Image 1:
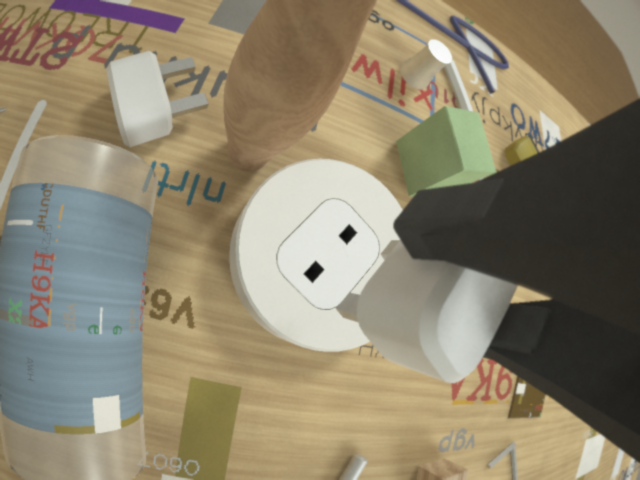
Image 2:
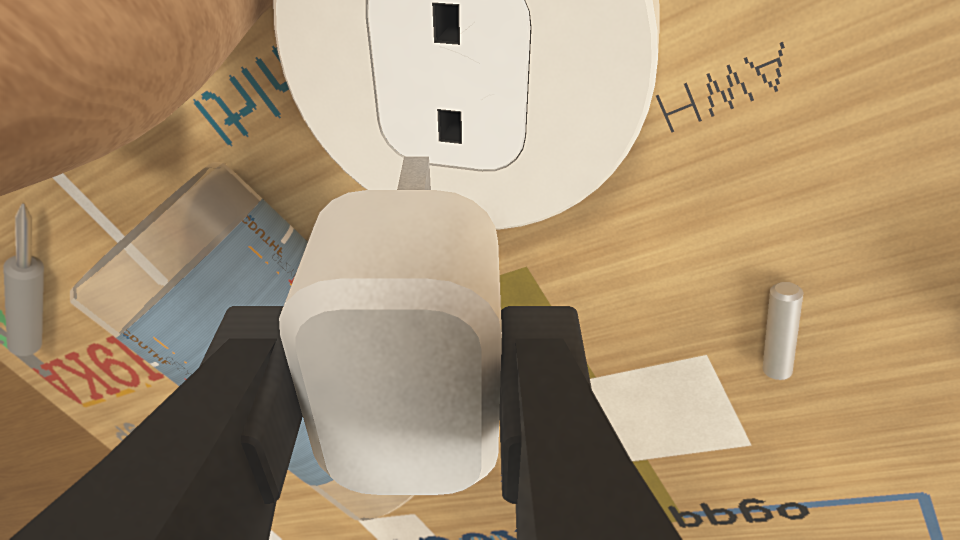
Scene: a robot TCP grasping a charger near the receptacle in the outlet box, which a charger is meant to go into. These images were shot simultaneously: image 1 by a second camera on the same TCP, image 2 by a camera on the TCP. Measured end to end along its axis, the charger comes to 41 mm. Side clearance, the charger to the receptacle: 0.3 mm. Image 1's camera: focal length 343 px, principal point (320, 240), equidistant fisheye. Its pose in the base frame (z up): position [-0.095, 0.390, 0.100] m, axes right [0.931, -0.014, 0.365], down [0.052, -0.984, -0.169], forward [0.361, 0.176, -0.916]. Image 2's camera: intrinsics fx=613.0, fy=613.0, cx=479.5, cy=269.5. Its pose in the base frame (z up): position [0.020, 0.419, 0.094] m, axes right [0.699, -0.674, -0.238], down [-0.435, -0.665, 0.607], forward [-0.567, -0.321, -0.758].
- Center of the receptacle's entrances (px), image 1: (331, 252)
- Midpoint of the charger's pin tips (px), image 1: (367, 277)
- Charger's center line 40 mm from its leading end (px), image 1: (485, 292)
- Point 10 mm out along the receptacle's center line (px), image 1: (342, 248)
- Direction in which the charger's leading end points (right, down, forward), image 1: [-0.52, 0.00, 0.85]
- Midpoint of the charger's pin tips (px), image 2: (421, 228)
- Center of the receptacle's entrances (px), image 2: (448, 78)
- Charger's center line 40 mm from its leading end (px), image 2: (397, 410)
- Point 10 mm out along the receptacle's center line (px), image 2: (434, 96)
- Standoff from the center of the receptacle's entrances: 37.0 mm
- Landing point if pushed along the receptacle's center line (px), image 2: (473, 134)
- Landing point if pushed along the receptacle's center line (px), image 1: (321, 283)
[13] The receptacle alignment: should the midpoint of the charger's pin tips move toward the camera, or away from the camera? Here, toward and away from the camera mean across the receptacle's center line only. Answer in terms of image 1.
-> Away
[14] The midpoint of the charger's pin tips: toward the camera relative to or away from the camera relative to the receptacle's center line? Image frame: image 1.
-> Toward
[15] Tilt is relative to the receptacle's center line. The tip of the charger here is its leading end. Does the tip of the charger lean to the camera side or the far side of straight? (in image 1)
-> It leans to the camera side, by 8°.
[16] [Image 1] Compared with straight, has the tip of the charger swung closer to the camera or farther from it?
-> closer
